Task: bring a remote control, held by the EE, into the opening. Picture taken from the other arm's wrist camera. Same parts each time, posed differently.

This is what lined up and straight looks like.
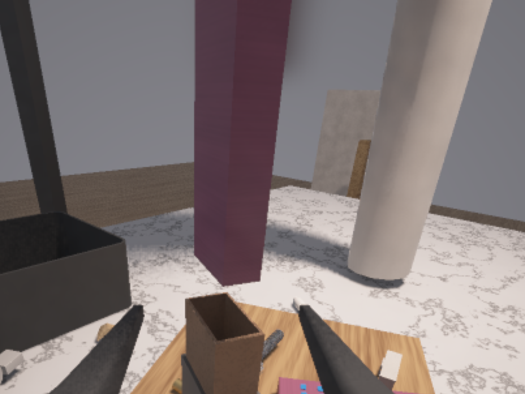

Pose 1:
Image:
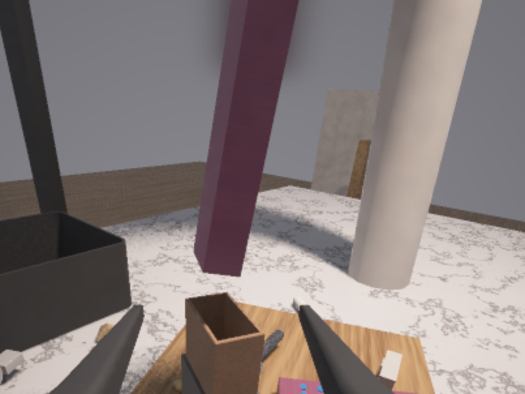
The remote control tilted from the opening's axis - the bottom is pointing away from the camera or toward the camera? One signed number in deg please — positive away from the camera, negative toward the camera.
-8
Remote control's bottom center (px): (214, 263)
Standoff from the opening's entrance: 19.5 mm

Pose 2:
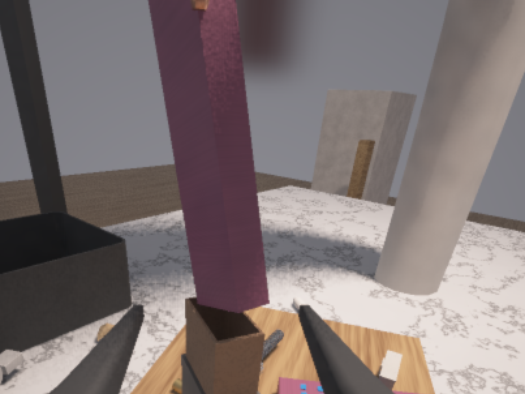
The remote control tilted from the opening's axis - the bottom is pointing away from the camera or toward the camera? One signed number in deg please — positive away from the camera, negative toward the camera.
-17
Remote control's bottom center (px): (231, 303)
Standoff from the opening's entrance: 5.9 mm

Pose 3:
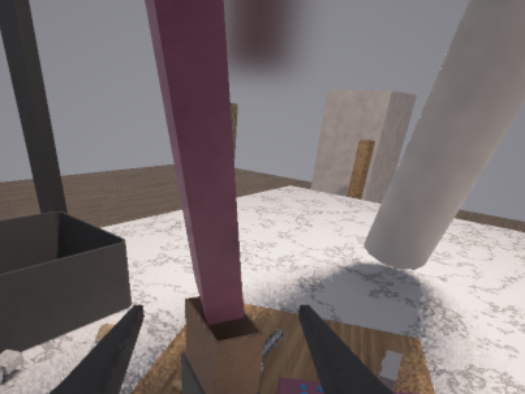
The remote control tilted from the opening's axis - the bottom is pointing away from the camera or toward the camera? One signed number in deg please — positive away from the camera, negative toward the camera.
12
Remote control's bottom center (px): (217, 297)
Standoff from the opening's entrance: 5.2 mm

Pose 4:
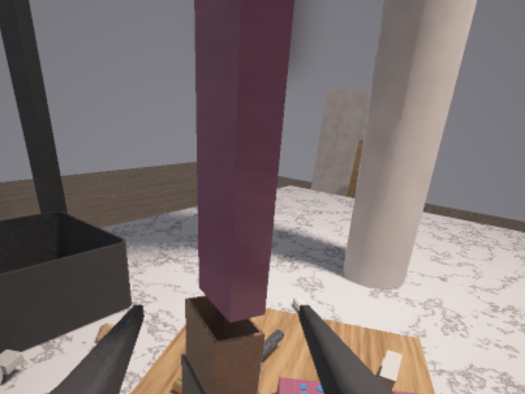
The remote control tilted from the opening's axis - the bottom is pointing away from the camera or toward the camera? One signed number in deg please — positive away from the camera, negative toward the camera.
-1
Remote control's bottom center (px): (229, 300)
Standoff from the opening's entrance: 8.5 mm

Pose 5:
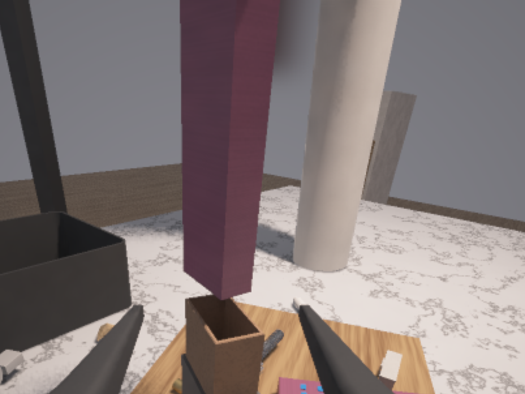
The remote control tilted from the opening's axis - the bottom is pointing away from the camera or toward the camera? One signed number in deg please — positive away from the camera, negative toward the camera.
0
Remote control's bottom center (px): (215, 281)
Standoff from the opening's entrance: 10.6 mm

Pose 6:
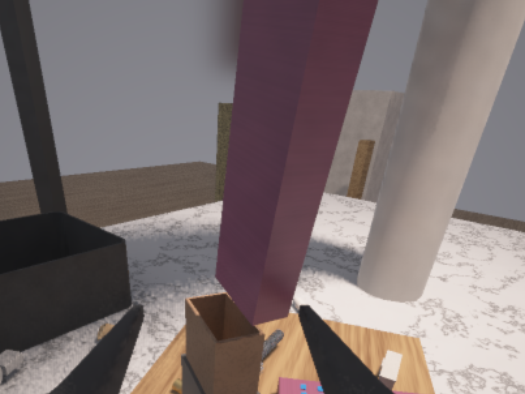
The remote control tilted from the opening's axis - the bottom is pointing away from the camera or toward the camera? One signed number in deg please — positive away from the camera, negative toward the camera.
8
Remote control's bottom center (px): (249, 296)
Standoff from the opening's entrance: 14.2 mm

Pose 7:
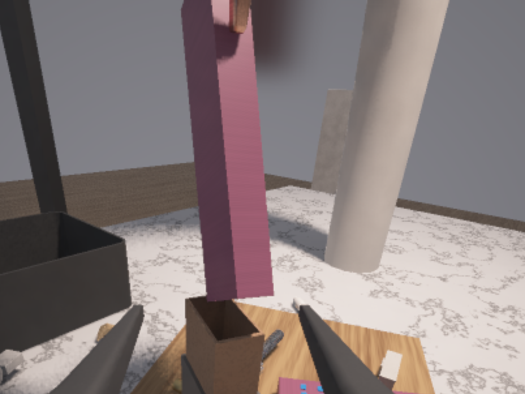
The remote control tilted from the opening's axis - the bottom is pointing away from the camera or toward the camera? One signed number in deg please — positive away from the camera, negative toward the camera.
-29
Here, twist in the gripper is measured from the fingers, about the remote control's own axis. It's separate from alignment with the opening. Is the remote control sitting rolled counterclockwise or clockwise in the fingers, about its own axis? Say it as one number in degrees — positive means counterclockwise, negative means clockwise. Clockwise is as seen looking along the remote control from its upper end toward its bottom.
-1
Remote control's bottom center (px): (237, 299)
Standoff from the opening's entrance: 10.3 mm
